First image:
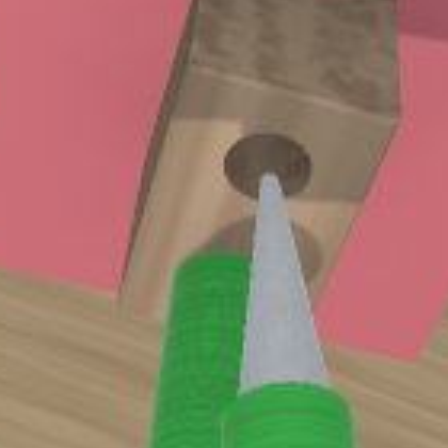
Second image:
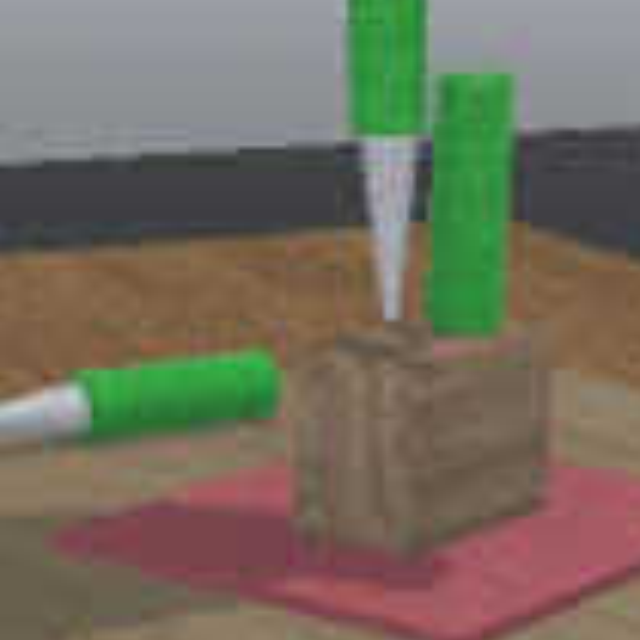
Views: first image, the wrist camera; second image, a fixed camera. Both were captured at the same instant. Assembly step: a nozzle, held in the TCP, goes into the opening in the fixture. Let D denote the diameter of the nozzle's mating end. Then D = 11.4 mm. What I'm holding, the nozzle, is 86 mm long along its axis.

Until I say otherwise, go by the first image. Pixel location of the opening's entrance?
(267, 167)

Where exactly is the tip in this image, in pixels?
(269, 179)

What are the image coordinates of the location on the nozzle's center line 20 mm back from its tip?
(278, 303)

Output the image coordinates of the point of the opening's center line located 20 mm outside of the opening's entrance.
(258, 269)

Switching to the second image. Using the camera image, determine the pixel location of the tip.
(391, 321)

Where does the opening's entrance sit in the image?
(397, 346)

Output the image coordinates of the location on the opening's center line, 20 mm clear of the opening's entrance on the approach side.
(401, 245)

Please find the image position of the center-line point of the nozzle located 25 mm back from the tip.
(389, 190)

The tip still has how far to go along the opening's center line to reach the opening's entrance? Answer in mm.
6 mm

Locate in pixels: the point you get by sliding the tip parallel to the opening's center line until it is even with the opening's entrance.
(389, 349)

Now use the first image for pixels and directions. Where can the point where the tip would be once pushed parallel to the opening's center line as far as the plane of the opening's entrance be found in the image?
(271, 153)

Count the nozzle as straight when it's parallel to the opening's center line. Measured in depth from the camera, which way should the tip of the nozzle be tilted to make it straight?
Away from the camera

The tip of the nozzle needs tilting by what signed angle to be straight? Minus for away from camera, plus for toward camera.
-9°

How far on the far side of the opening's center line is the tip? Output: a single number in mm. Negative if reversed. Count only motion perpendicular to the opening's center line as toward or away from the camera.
-3

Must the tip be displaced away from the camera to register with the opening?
Yes

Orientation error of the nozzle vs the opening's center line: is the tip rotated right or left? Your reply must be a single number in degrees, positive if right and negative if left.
-7
